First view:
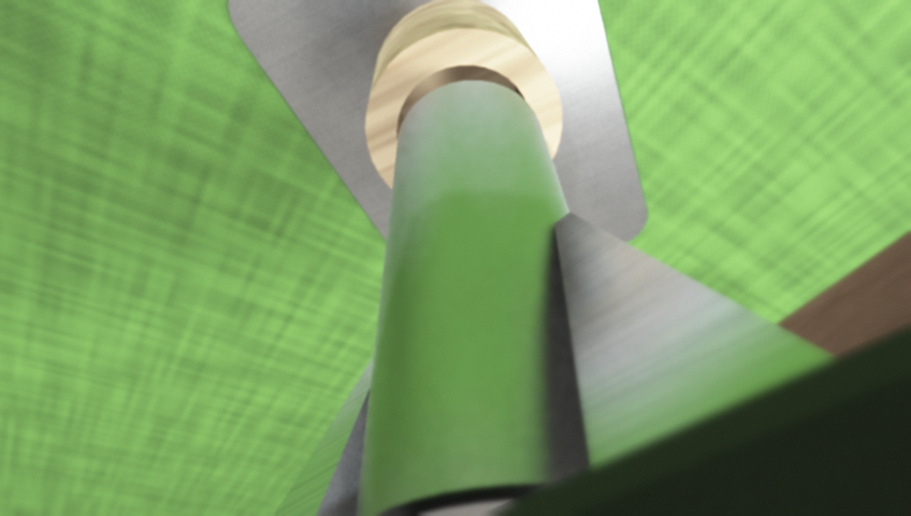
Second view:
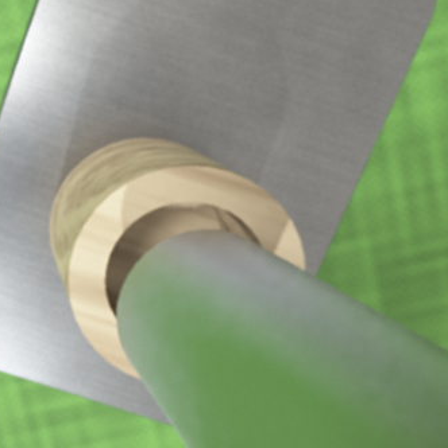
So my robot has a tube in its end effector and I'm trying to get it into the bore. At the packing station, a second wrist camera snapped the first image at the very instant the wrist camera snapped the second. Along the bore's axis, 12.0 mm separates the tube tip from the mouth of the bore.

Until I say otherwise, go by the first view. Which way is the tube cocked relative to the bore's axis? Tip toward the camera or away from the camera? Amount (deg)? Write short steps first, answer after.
Tip at (470, 151)
50 mm back along its center line: (490, 356)
If it were straight, that would be at (507, 334)
The difference has a component of 20.5 px away from the camera
At about 5.12 px/mm, that's 20.5 / 5.12 = 4.0 mm
Its rear end leans asin(4.0 / 50) = 5° that way, so its tip points toward the camera
Answer: 5° toward
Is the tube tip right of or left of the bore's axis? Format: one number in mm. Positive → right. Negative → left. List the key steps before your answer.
Tip at (470, 151), bore at (464, 134)
Gap along the axis ≈ 12.0 mm
Pushed straight in, it lands at (465, 127)
Its miss has a component of 2.1 px right
Scale that way ≈ 4.42 px/mm
Offset = 2.1 / 4.42 = 0.5 mm
Answer: +0.5
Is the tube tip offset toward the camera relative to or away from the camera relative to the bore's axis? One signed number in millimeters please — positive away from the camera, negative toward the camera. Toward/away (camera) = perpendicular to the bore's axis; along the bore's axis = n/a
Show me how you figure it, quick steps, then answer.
The first view: tip at (470, 151), bore at (464, 134)
The second view: tip at (202, 313), bore at (185, 279)
Let g be the gap along the axis, d the offset away from the first view's camera, and s the offset to the right in the first view
s ≈ 0.5 mm
In the first view it looks 3.6 mm out along the axis: 0.42 g + 0.91 d = 3.6
In the second view it looks 5.9 mm out along the axis: 0.49 g - 0.26 d - 0.83 s = 5.9
Solving: g = 12.0 mm, d = -1.6 mm
Answer: -1.6
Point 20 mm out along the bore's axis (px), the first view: (473, 178)
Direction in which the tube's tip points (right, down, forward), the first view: [-0.03, -0.70, 0.72]
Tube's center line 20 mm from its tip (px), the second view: (269, 375)
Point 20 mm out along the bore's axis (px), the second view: (229, 330)
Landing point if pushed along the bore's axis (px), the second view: (178, 284)
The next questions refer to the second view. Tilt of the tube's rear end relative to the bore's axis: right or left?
Right
